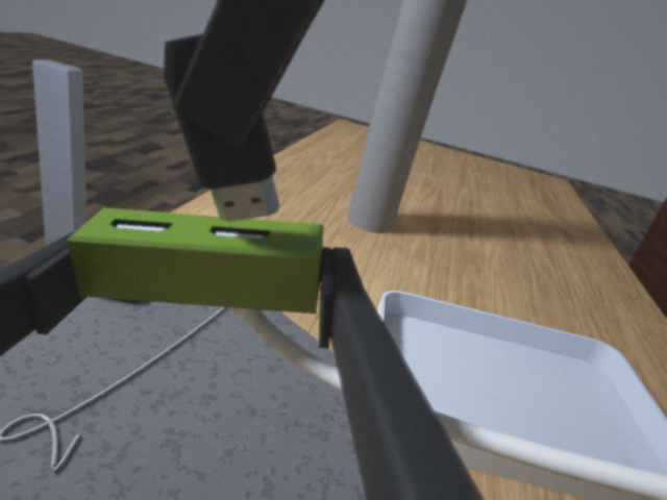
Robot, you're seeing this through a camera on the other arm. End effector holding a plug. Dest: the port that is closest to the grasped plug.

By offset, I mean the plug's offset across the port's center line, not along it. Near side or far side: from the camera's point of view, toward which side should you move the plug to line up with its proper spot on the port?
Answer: Far side
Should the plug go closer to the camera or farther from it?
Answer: Farther
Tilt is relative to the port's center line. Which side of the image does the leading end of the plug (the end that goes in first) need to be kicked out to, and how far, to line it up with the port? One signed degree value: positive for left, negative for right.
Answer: 13°
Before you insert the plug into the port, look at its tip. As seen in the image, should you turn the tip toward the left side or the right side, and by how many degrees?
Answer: The left side, 13 degrees
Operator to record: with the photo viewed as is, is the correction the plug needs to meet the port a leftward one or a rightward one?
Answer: Leftward
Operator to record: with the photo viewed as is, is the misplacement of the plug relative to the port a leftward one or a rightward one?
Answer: Rightward
